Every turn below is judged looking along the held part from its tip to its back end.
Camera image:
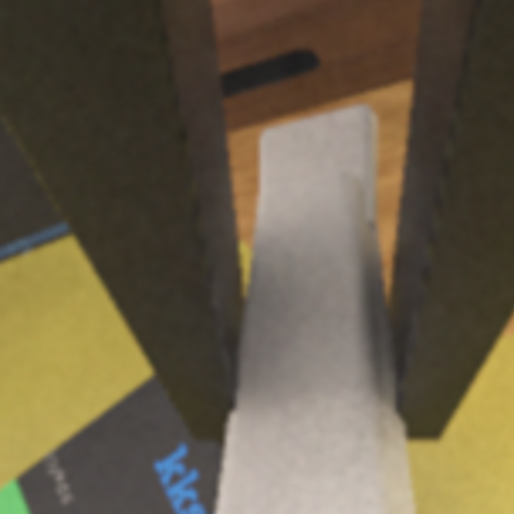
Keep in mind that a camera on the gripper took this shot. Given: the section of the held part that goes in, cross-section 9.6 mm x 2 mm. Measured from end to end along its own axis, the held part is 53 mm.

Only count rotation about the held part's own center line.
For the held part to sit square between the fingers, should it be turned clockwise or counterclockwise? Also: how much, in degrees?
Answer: counterclockwise, 23 degrees
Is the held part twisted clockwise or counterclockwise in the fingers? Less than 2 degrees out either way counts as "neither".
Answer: clockwise
